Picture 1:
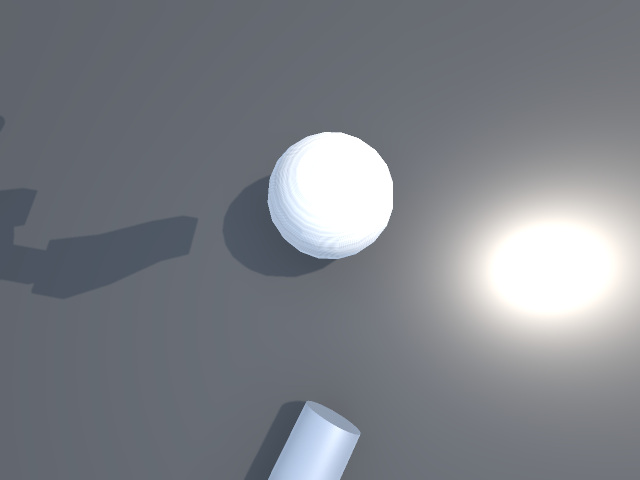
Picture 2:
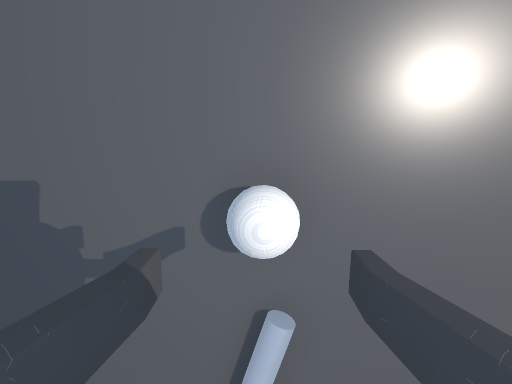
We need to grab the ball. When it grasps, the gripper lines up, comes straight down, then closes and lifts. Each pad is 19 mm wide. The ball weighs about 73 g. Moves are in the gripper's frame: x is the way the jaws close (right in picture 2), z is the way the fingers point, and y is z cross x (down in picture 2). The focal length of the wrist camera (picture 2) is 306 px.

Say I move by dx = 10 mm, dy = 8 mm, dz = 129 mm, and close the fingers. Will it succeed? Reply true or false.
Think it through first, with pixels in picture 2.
Open fingertips: (221, 210) and (315, 211)
Their height above the table: 33 mm
Way in: clear.
The fingers overlap it by 29 mm from their tips.
Width at the pads: 60 mm
Once gripped, the pads press on it about 15° from head-on.
Weight: about 73 g
Center of mass: (263, 221), 10 mm horizontally from the middle of where it's gripped
The pads can hold that.
Answer: true

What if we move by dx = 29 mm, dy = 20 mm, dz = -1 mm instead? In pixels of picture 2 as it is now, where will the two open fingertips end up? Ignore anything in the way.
(231, 317) and (415, 319)

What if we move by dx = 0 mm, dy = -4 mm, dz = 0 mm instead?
(161, 261) and (350, 263)

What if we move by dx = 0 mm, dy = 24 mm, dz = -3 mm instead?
(161, 327) and (348, 329)

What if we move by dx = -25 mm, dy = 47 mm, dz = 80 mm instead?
(163, 281) and (274, 282)

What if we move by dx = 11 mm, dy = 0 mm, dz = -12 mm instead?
(180, 284) and (387, 286)

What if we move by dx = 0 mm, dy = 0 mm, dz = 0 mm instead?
(161, 270) and (350, 271)

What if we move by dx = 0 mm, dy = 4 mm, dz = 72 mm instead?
(195, 226) and (316, 227)

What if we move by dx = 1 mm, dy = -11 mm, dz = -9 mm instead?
(156, 252) and (362, 254)
